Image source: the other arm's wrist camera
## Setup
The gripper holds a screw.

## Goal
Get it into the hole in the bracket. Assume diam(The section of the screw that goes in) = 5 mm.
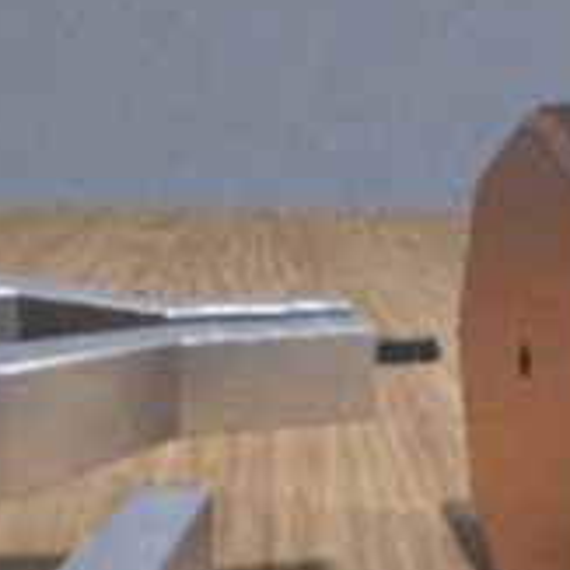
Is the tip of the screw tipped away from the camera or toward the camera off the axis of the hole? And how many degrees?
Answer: Unclear from this view: somewhere between 21° toward and 10° away. A closer look or another angle would help.
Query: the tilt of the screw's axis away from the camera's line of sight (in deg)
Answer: 77
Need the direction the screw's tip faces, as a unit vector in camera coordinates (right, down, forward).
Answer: [0.94, -0.02, 0.34]
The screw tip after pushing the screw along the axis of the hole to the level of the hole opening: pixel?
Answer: (520, 346)
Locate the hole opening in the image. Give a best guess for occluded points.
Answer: (523, 359)
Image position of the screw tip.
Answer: (436, 349)
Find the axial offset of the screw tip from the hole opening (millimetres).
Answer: 15.0
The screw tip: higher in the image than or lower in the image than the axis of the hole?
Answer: Higher
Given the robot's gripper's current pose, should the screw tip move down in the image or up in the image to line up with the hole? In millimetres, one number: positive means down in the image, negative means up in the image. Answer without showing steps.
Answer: 2.2
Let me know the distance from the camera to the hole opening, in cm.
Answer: 21.3 cm
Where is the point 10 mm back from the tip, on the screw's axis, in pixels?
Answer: (379, 351)
